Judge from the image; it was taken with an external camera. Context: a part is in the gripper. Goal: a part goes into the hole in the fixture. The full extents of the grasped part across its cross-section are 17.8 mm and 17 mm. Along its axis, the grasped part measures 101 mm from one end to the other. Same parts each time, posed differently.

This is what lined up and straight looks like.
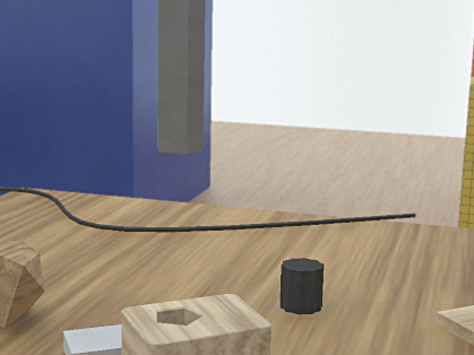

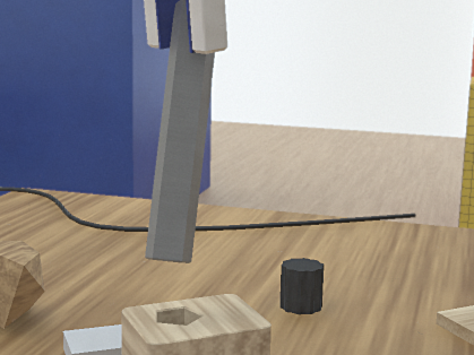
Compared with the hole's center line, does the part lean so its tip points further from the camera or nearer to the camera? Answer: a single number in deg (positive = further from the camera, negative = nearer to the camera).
-17.6
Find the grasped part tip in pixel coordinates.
(167, 261)
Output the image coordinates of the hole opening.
(177, 315)
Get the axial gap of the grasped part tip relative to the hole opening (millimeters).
24.8

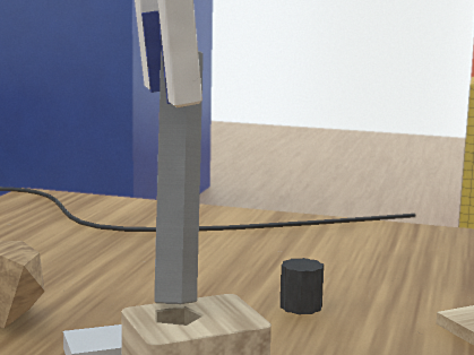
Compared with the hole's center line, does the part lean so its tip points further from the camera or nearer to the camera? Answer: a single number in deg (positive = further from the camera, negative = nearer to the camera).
-15.2
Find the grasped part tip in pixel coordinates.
(173, 302)
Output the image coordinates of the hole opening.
(177, 315)
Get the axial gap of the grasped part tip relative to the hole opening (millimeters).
3.9

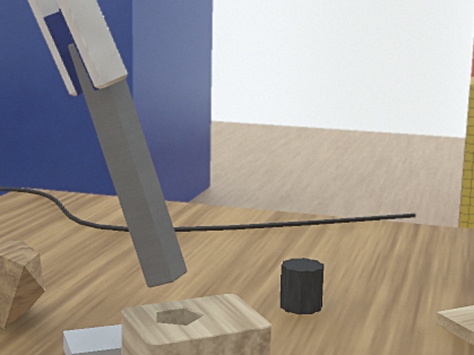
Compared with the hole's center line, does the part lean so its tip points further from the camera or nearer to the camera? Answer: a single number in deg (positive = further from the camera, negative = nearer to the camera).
-4.8
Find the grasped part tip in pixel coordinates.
(166, 279)
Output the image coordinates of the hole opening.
(177, 315)
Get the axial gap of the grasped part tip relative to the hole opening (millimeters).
9.6

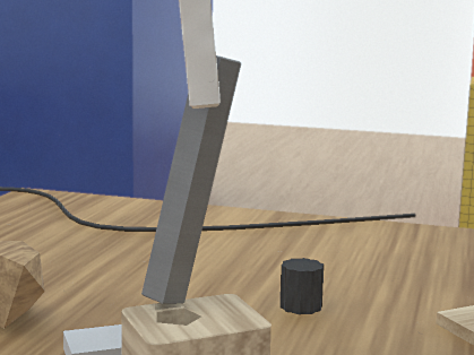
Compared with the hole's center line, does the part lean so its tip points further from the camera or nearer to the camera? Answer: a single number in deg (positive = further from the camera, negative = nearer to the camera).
-4.8
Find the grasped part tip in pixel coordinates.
(162, 298)
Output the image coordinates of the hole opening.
(177, 315)
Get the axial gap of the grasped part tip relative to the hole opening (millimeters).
1.8

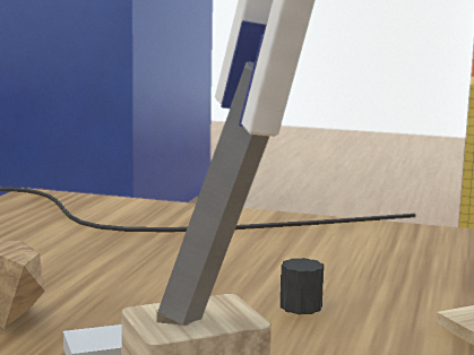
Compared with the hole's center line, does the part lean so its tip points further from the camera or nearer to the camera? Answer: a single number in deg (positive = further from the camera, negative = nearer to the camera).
+6.8
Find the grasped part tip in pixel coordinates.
(177, 313)
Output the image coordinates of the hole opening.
(177, 315)
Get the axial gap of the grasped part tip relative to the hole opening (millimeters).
3.2

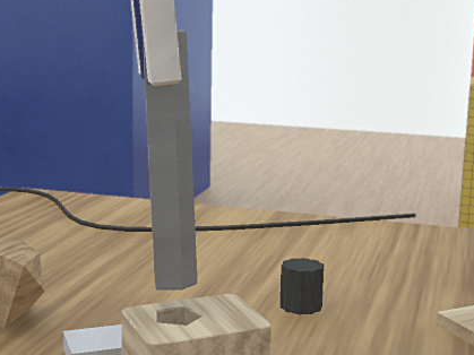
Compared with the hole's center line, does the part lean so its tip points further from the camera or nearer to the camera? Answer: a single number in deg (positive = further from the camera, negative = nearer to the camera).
-7.0
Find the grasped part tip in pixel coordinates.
(174, 286)
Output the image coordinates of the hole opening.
(177, 315)
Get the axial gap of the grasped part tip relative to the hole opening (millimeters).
9.6

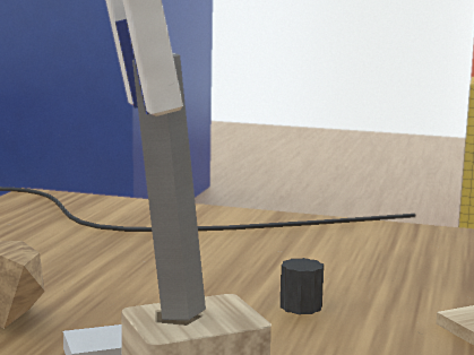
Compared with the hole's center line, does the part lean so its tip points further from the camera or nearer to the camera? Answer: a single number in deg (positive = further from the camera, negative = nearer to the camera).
+0.9
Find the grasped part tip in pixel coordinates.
(182, 313)
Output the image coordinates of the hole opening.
(177, 315)
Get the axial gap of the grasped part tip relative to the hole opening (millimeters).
1.6
